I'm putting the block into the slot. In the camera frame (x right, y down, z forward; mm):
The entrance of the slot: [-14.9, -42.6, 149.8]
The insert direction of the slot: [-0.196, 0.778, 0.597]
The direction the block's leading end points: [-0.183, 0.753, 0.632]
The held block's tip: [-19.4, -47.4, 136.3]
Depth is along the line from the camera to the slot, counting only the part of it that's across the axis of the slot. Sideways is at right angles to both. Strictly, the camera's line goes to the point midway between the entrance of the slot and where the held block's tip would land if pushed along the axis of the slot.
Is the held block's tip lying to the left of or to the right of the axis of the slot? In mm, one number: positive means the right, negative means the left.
-7.1

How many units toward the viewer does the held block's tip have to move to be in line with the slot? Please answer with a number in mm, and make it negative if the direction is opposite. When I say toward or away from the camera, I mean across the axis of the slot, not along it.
-7.4

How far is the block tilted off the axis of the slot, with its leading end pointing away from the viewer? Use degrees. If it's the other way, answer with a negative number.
2

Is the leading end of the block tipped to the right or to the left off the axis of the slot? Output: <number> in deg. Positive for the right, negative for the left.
1
